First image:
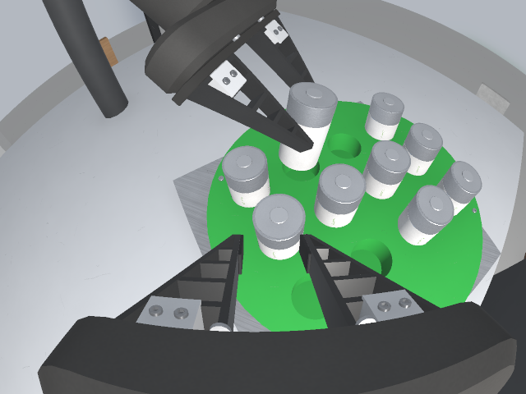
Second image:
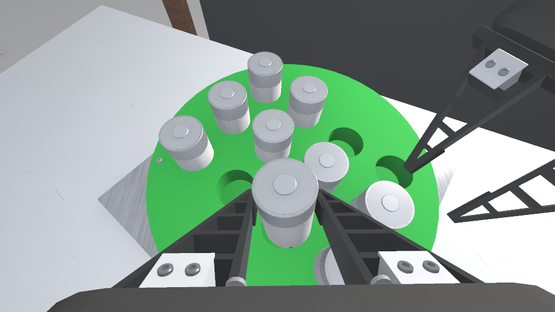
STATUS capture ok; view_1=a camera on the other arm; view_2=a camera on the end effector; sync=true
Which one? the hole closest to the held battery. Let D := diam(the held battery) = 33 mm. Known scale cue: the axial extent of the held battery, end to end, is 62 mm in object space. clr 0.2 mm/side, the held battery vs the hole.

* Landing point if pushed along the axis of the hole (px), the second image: (286, 228)
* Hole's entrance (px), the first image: (301, 165)
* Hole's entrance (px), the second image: (282, 225)
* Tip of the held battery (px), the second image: (287, 224)
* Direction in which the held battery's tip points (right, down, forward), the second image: [0.06, 0.57, 0.82]
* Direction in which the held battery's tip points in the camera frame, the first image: [-0.08, 0.55, 0.83]
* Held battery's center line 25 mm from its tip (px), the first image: (304, 133)
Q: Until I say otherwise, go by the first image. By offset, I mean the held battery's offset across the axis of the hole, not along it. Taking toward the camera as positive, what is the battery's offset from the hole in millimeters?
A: 2.6 mm
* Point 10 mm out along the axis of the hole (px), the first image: (301, 158)
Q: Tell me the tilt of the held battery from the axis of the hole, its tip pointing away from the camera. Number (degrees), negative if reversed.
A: -3
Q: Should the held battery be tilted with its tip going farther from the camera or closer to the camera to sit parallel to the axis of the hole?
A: Farther
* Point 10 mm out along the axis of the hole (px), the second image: (282, 223)
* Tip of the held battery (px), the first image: (298, 155)
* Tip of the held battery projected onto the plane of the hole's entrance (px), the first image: (297, 168)
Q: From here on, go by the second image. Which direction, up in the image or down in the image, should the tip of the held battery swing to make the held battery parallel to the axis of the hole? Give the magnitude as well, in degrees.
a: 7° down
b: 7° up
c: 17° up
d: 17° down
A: b
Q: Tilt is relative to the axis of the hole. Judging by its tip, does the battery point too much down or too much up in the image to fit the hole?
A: down
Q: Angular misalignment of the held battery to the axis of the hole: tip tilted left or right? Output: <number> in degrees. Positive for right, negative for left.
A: +5
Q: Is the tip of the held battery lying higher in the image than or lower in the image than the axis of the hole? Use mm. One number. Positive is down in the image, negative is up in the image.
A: +2.0
